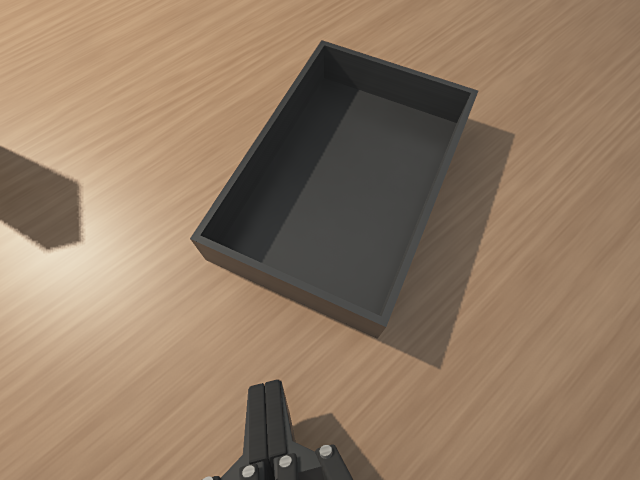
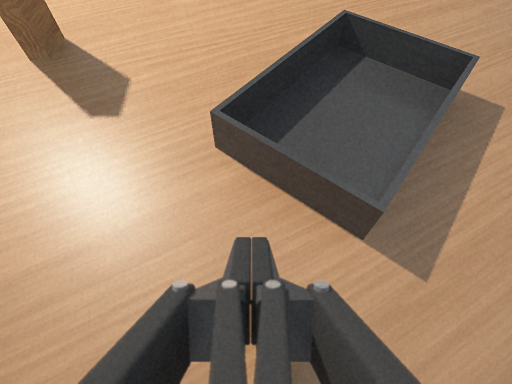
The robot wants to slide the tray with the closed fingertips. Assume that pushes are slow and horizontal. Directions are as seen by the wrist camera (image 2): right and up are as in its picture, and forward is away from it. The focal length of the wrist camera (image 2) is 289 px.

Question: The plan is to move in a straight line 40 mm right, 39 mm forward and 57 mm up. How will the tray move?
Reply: It slides along with almost no turn.
